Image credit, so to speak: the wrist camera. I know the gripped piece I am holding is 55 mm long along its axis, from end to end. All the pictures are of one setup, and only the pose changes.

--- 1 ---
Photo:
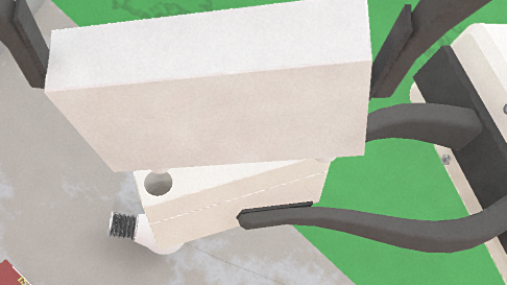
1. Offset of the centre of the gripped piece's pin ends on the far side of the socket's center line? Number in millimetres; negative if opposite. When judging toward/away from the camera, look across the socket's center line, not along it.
-3.6
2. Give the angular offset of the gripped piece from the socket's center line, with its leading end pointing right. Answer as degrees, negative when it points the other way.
9
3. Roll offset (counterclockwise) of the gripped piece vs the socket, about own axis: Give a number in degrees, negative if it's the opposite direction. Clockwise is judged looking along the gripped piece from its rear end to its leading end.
-18
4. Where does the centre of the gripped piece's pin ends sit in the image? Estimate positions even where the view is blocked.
[240, 157]
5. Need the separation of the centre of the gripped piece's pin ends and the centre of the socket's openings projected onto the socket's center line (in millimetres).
8.8

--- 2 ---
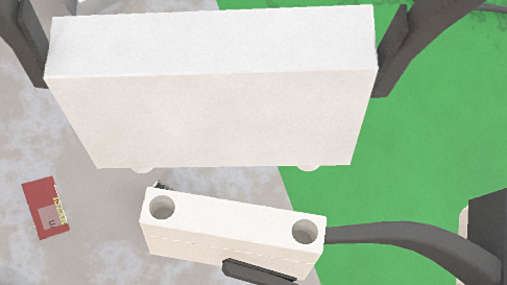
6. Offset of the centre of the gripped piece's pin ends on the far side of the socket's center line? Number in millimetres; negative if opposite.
7.6
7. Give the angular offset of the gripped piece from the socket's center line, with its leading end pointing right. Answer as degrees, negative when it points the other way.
5
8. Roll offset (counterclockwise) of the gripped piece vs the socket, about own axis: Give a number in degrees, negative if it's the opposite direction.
9
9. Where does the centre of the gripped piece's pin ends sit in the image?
[224, 161]
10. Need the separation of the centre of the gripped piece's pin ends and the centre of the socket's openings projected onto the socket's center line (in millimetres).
28.0

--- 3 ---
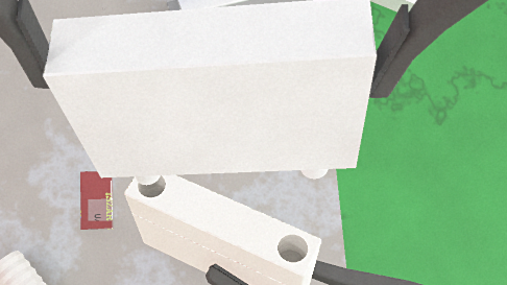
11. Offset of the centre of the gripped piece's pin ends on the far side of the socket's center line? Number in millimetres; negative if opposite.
7.5
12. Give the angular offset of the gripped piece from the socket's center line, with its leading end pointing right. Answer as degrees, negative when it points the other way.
4
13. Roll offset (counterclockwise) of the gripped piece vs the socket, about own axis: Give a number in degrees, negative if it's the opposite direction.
26
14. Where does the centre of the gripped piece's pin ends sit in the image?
[229, 171]
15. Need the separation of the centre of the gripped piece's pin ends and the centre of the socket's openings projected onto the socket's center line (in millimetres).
12.7

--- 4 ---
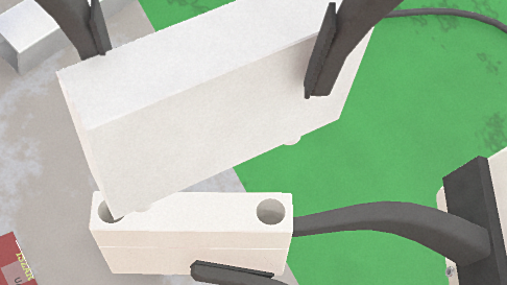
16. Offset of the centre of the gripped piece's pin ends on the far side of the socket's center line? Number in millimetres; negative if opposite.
7.7
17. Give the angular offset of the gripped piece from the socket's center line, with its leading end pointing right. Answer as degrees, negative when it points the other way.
-3
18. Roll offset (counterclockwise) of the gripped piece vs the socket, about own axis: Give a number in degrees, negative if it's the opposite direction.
29
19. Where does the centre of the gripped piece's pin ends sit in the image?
[216, 166]
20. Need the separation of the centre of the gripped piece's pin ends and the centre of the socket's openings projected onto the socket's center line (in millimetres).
11.3

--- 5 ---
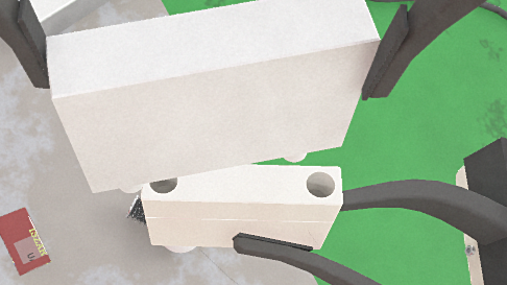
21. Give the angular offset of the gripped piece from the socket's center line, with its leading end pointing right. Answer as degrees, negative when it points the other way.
1
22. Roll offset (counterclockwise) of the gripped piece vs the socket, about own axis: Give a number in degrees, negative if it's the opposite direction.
13
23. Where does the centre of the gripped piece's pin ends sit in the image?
[213, 166]
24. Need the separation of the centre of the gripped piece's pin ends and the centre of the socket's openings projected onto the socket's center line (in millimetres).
9.9

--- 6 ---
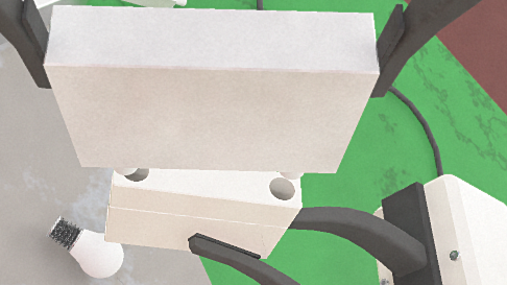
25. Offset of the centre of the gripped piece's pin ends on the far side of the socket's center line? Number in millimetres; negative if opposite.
-7.2
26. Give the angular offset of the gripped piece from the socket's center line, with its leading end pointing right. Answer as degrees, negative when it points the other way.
9
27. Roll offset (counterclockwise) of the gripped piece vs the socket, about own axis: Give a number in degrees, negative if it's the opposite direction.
0
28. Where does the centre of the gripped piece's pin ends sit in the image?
[208, 166]
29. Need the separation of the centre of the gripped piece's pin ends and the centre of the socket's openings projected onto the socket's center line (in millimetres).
15.7

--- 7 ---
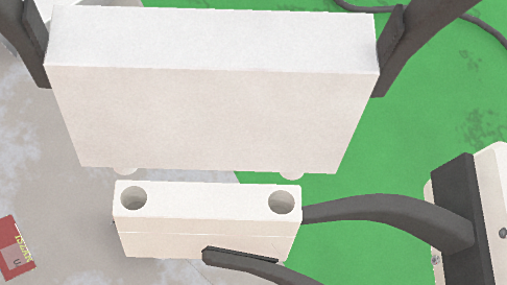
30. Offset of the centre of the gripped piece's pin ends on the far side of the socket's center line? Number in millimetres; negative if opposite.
0.0
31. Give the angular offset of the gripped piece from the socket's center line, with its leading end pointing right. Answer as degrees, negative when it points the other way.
0
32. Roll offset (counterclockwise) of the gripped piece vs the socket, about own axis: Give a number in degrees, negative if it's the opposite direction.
0
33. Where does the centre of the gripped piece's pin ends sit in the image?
[208, 166]
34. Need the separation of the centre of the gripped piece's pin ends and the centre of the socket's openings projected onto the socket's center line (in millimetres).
22.4

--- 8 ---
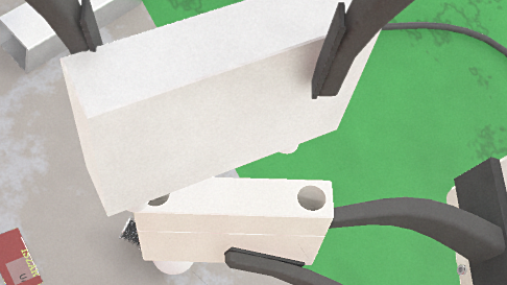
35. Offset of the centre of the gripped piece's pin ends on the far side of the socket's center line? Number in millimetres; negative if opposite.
0.6
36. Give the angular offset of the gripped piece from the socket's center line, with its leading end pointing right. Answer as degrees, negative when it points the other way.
-2
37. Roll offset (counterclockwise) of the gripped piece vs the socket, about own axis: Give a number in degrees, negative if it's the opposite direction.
27
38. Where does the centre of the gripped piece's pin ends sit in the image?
[212, 171]
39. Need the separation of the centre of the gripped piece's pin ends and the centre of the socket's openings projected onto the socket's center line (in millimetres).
12.4
